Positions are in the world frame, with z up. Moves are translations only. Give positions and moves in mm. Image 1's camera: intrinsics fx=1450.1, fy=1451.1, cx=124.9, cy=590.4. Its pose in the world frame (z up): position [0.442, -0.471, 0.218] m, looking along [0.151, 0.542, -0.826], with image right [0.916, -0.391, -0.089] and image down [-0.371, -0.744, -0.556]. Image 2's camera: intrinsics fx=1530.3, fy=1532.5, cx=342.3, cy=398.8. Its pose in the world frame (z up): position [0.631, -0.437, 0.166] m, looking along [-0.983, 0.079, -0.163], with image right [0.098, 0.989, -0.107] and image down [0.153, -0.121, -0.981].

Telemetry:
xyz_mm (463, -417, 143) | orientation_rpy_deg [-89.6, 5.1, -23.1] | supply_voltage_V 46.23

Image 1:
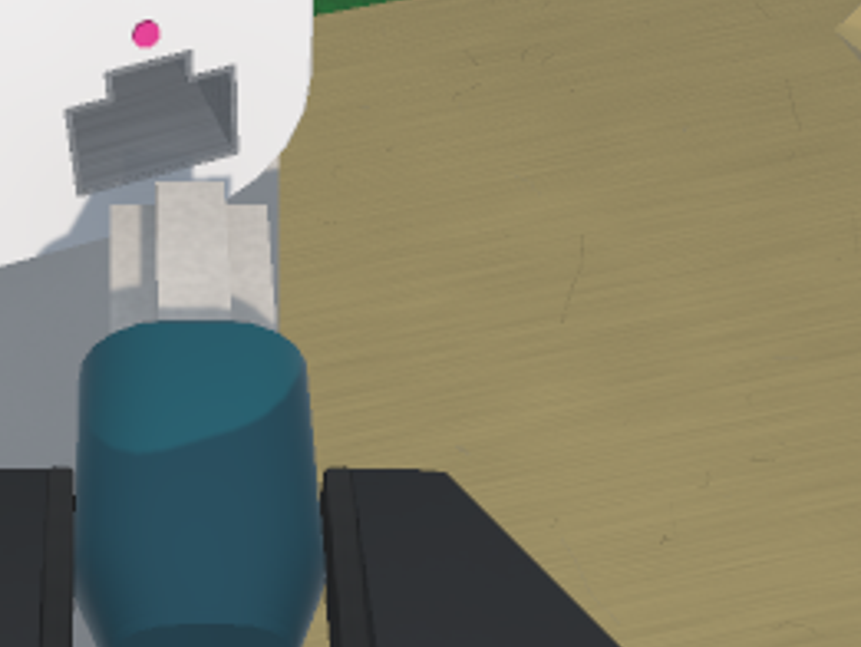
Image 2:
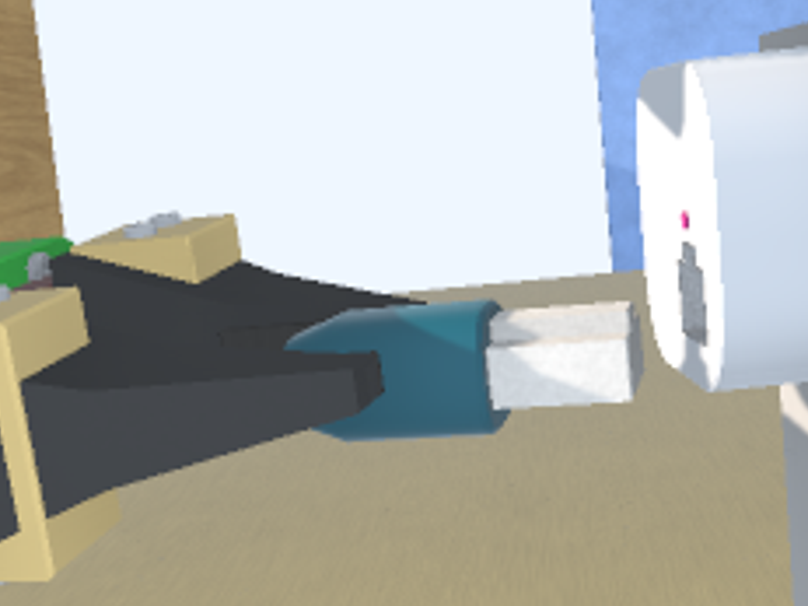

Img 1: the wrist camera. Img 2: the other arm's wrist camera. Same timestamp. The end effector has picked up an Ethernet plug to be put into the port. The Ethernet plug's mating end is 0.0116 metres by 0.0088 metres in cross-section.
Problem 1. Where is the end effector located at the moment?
(463, -417, 143)
